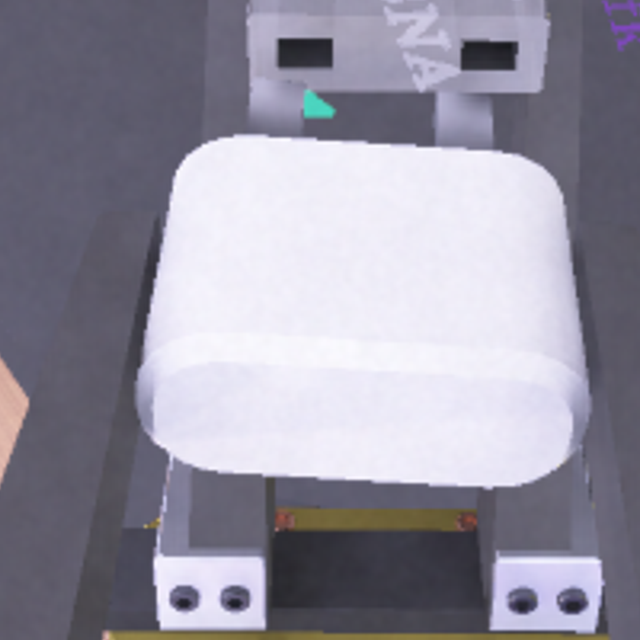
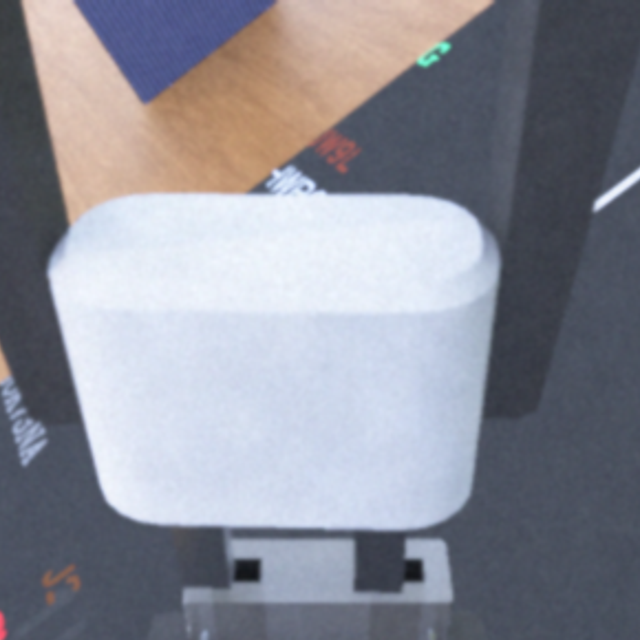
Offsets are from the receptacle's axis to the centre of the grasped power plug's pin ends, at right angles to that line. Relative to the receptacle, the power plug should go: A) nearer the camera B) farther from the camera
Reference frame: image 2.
B

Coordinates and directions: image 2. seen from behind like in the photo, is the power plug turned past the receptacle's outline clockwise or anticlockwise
clockwise

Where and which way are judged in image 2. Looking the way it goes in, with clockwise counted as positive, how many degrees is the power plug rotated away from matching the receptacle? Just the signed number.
+3

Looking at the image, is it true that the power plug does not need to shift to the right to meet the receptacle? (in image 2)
No

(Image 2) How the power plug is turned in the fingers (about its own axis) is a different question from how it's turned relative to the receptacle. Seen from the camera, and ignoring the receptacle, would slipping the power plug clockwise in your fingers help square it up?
No

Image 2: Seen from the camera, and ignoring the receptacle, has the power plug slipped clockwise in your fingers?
Yes

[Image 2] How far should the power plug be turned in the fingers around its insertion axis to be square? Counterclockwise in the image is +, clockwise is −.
3°
